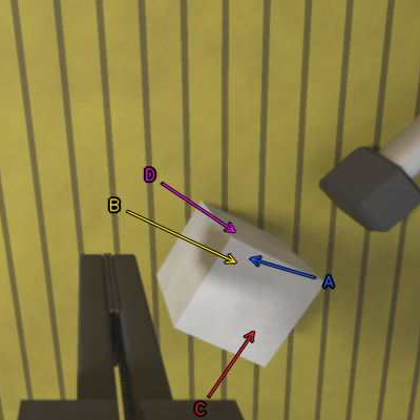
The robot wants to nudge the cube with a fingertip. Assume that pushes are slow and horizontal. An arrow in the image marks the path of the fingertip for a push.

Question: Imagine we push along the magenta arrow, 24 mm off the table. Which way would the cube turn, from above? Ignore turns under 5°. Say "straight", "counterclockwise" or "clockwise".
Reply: clockwise
